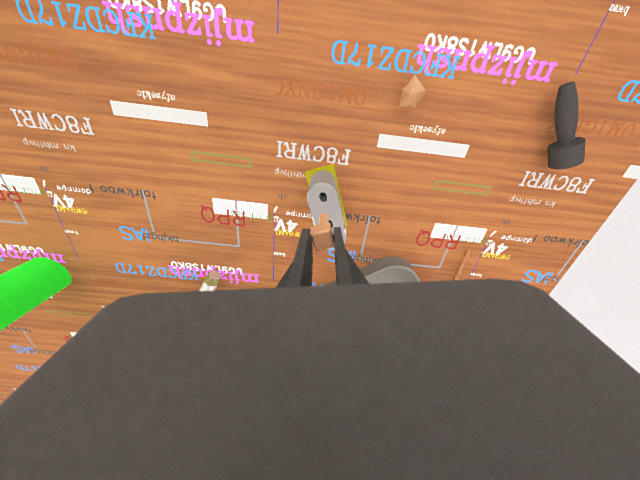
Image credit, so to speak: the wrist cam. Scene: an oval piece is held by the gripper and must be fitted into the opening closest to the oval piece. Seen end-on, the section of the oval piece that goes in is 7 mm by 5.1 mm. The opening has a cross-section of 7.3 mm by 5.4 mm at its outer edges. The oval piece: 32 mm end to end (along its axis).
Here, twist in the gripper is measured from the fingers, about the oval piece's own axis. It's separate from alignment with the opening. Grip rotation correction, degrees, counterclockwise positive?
-11°
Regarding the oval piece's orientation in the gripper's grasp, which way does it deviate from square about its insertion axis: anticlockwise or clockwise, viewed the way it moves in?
Anticlockwise
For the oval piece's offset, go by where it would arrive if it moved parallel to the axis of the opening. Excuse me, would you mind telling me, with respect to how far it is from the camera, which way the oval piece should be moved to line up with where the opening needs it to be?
Nearer the camera
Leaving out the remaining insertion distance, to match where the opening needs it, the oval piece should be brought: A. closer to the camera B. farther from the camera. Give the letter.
A
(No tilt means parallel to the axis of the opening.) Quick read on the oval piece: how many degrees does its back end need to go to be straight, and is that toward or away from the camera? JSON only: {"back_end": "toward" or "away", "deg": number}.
{"back_end": "away", "deg": 3}
